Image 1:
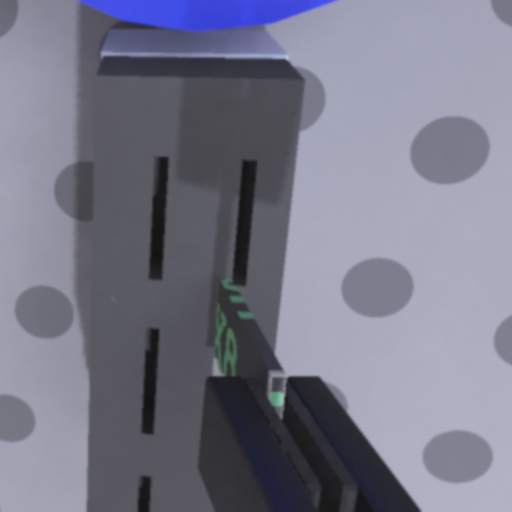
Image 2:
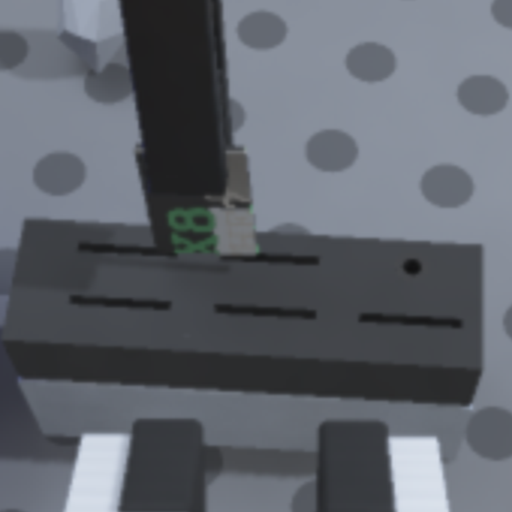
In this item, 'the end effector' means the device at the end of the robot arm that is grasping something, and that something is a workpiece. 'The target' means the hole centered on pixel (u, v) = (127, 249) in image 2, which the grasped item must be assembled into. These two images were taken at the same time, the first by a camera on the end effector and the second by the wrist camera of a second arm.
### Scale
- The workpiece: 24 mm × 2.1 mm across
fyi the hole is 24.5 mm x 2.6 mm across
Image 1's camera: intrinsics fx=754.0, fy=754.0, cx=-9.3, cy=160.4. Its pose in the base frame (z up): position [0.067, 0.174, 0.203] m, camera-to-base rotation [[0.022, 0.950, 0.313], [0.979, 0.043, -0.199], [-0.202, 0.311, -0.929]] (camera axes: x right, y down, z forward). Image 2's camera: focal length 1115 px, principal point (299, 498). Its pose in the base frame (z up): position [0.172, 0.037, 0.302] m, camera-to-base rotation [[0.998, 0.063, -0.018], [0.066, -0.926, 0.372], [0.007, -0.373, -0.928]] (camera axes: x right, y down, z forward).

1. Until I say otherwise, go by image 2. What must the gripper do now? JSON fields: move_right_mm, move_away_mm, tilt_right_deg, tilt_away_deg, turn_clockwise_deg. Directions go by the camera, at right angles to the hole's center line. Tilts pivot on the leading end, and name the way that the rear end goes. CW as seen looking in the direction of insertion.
{"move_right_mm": -18.7, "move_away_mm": 8.1, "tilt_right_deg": 1, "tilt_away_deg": -8, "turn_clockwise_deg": 0}
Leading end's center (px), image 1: (220, 340)
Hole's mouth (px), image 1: (244, 224)
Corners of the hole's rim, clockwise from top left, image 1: (242, 159), (257, 160), (245, 286), (231, 285)
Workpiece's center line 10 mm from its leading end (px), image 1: (233, 369)
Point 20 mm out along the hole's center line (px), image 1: (258, 275)
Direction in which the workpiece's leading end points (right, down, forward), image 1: [0.07, -0.26, 0.96]
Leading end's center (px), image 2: (206, 250)
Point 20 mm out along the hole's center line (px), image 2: (115, 198)
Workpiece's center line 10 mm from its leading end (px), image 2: (201, 220)
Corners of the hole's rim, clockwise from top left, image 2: (78, 242), (178, 248), (176, 257), (77, 251)
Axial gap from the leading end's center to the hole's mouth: 0.62 cm
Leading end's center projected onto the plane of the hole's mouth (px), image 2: (208, 265)
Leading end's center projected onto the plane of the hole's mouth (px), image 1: (218, 322)
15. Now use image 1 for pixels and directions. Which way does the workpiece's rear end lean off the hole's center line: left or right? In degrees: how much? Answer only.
8 deg right
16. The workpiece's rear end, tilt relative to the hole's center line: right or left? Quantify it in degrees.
8 deg right
